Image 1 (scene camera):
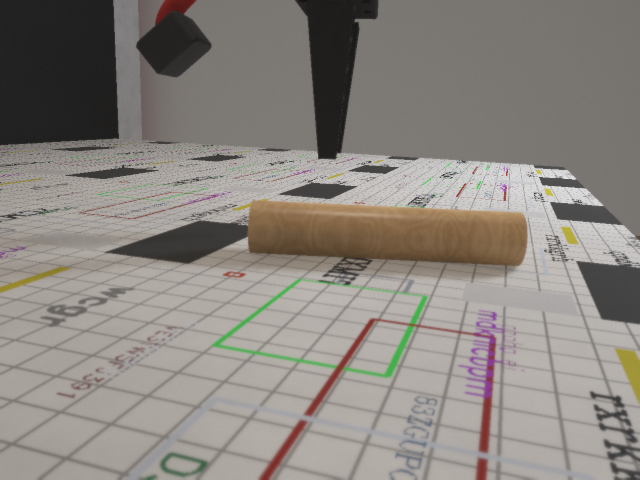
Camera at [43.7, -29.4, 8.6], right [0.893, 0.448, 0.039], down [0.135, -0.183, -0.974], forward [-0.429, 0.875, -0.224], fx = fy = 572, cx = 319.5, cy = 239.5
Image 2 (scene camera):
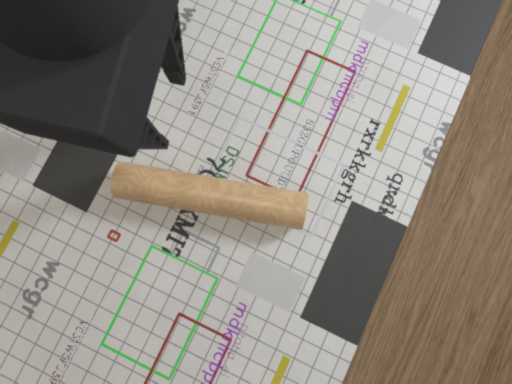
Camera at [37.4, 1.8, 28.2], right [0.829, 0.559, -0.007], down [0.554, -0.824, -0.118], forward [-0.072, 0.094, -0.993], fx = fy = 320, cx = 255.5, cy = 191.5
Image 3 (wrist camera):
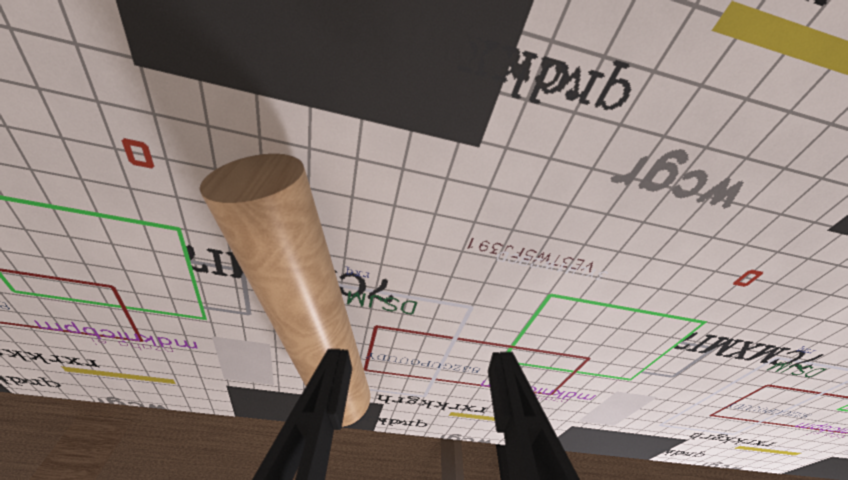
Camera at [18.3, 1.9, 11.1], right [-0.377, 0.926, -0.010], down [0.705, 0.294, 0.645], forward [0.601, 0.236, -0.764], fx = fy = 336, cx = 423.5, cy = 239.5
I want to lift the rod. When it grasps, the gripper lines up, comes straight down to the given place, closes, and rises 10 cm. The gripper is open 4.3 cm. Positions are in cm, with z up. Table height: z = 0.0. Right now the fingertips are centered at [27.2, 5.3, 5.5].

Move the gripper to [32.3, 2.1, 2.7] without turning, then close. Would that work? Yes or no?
No

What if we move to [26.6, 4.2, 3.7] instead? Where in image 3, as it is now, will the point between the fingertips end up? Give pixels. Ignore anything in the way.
[397, 294]

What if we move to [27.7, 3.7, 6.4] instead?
[361, 384]

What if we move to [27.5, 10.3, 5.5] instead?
[550, 393]

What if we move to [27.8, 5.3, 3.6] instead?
[414, 319]

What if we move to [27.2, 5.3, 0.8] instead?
[422, 255]

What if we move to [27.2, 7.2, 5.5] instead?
[474, 371]
